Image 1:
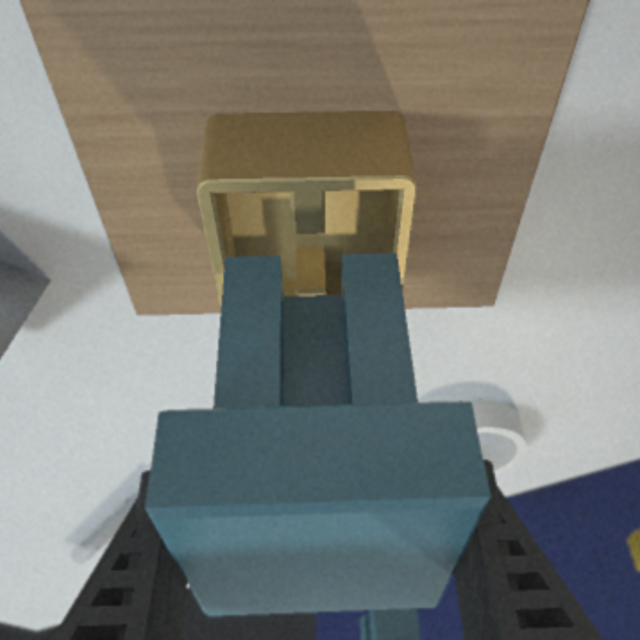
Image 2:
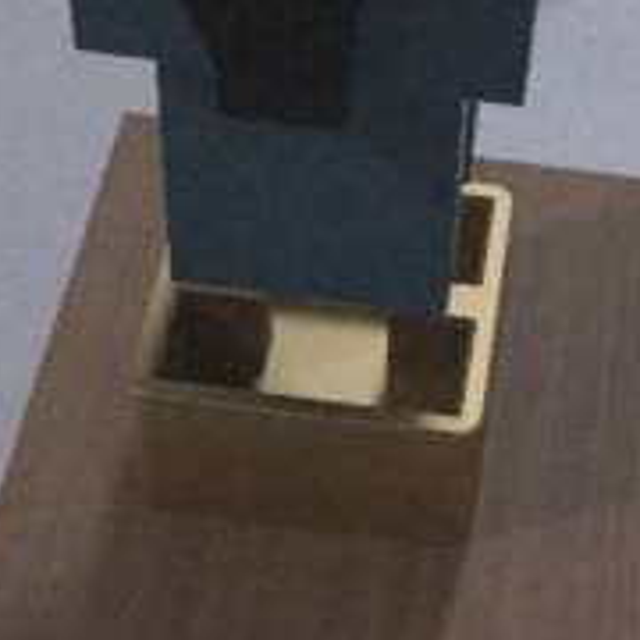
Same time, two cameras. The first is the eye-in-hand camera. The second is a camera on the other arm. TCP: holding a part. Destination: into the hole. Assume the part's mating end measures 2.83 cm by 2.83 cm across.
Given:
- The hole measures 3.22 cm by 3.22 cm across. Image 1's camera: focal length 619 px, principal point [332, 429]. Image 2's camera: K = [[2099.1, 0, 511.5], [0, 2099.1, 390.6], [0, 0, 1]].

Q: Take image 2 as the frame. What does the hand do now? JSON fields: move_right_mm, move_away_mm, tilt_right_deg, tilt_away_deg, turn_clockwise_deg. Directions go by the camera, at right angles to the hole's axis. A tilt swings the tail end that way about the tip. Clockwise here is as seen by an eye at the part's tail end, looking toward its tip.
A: {"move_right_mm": 0.1, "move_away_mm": 0.3, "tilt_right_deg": 0, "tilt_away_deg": 0, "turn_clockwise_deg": 0}
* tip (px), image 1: [313, 315]
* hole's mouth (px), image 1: [310, 265]
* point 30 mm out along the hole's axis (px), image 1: [313, 388]
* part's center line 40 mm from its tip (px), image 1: [319, 514]
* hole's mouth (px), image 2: [329, 283]
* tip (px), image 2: [330, 200]
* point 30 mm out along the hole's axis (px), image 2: [332, 78]
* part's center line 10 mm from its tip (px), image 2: [331, 131]
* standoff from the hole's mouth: 13.2 mm
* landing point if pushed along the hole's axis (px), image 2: [329, 285]
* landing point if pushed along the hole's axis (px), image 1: [311, 265]
